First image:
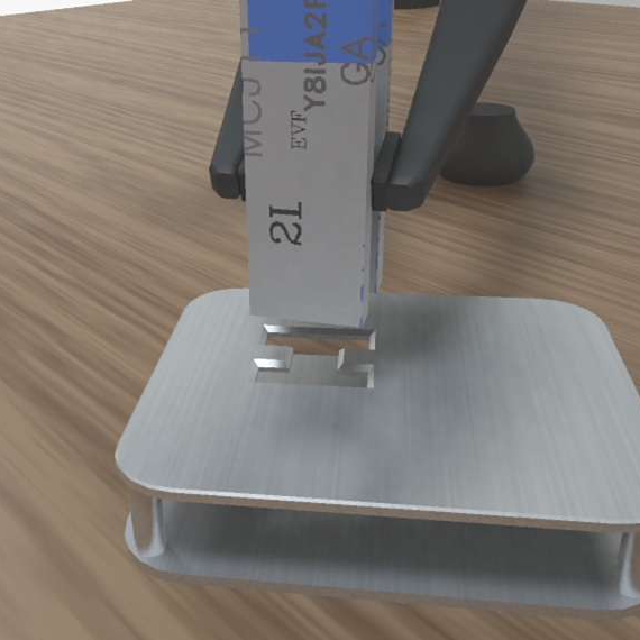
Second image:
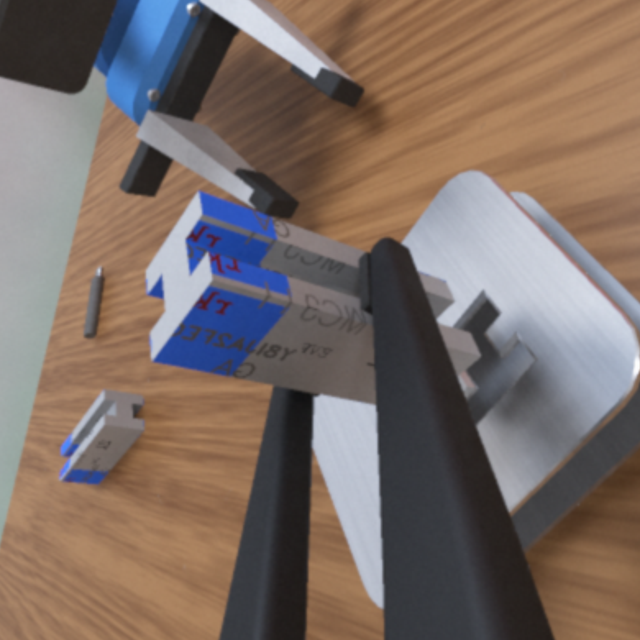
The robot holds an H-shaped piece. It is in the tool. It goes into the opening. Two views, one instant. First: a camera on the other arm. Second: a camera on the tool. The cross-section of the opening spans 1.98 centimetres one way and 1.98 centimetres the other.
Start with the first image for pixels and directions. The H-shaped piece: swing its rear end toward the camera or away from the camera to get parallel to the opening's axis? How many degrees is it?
0°
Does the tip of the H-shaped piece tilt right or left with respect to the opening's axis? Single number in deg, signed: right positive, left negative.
0
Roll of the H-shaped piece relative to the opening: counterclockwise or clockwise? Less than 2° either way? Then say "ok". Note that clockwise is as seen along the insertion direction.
clockwise
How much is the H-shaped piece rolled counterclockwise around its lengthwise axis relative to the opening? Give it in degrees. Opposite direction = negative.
-9
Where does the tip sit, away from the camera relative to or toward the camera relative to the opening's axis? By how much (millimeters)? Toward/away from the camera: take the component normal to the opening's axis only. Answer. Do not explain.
toward, 1.3 mm
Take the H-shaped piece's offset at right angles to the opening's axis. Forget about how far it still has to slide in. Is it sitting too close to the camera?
Yes
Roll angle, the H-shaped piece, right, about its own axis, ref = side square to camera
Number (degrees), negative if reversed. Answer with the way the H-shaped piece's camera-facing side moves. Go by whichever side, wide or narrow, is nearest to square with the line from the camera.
-13
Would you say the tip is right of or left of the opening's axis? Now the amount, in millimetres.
right, 0.6 mm
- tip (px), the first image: (318, 297)
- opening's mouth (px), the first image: (314, 354)
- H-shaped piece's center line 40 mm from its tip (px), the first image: (319, 63)
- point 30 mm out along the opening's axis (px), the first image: (315, 198)
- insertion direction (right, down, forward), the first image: [0.03, 0.89, 0.45]
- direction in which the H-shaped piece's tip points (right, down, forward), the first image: [0.03, 0.89, 0.45]
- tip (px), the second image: (430, 346)
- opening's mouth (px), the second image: (476, 359)
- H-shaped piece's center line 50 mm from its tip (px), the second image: (206, 283)
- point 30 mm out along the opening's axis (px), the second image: (367, 329)
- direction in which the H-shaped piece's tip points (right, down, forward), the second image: [0.78, 0.25, 0.57]
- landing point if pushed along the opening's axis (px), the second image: (471, 357)
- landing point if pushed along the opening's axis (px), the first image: (317, 357)
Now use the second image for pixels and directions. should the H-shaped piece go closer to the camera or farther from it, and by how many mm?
closer to the camera, 1.4 mm
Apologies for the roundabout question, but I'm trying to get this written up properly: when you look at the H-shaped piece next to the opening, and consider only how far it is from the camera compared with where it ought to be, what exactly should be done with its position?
Move it closer to the camera
